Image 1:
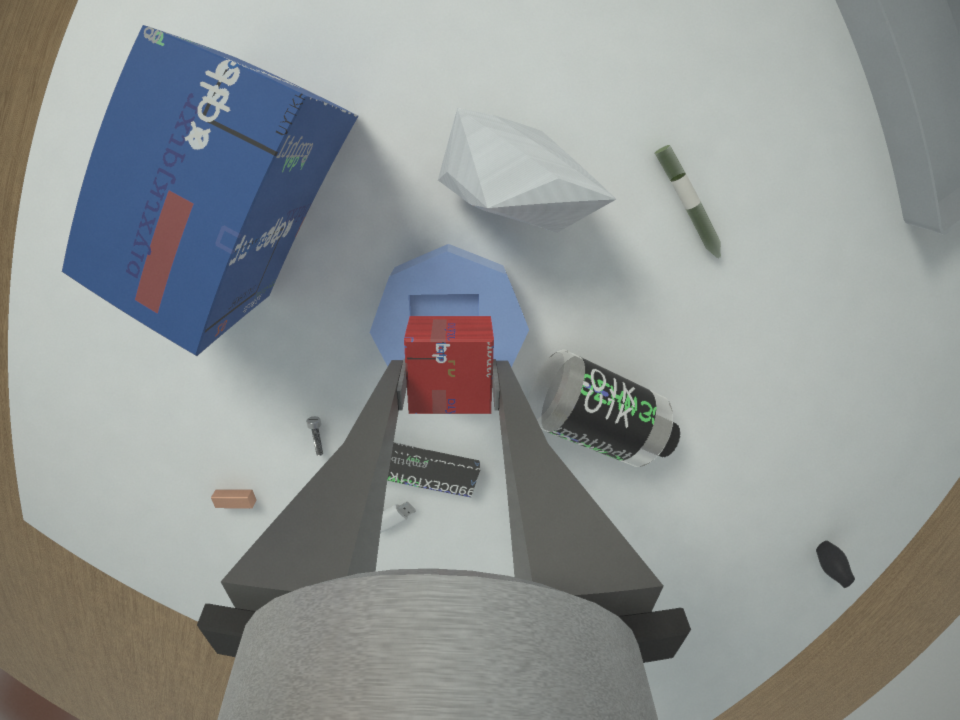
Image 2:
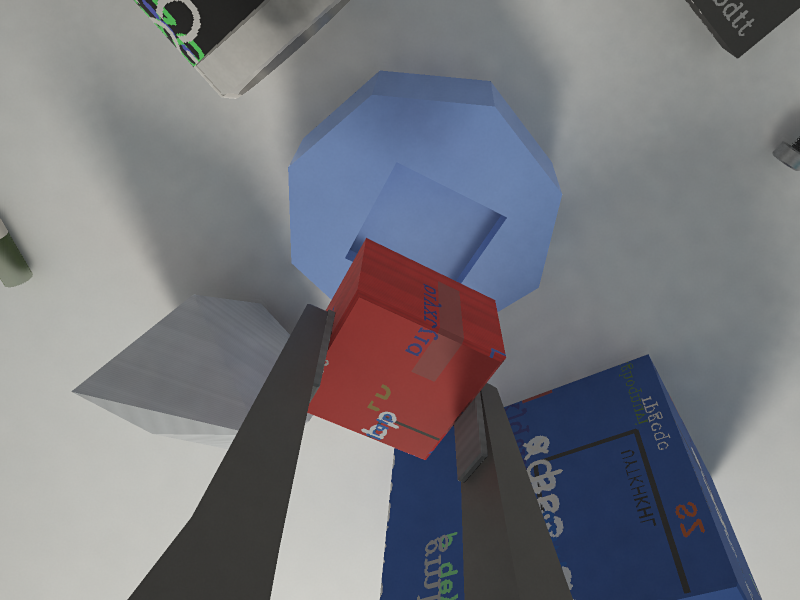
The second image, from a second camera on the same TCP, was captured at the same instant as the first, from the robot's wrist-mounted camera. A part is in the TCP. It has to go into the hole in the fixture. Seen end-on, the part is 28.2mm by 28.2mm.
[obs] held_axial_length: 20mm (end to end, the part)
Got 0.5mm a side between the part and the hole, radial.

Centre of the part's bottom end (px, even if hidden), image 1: [450, 351]
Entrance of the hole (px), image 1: [444, 327]
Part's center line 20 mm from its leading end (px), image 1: [449, 378]
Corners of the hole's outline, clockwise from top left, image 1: [408, 295], [479, 293], [479, 358], [411, 359]
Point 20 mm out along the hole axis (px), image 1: [442, 344]
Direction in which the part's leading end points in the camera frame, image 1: [-0.03, -0.47, 0.88]
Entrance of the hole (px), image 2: [423, 238]
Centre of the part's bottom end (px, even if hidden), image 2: [398, 321]
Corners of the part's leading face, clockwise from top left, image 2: [368, 240], [489, 299], [423, 390], [311, 341]
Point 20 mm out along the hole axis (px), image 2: [420, 284]
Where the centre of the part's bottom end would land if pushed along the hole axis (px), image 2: [407, 240]
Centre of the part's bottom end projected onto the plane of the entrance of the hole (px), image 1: [451, 322]
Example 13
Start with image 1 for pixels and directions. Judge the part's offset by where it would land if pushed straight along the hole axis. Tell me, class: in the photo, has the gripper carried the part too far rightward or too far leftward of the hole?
It has carried it too far rightward.
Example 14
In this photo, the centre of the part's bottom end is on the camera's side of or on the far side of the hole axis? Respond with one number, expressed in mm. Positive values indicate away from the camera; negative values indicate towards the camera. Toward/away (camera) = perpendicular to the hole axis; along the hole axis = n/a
-2.7
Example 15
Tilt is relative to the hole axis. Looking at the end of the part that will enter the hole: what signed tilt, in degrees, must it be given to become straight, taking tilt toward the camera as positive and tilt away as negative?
-4°
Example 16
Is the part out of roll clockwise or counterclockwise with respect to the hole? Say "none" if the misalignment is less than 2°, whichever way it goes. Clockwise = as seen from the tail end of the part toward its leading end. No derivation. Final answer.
none
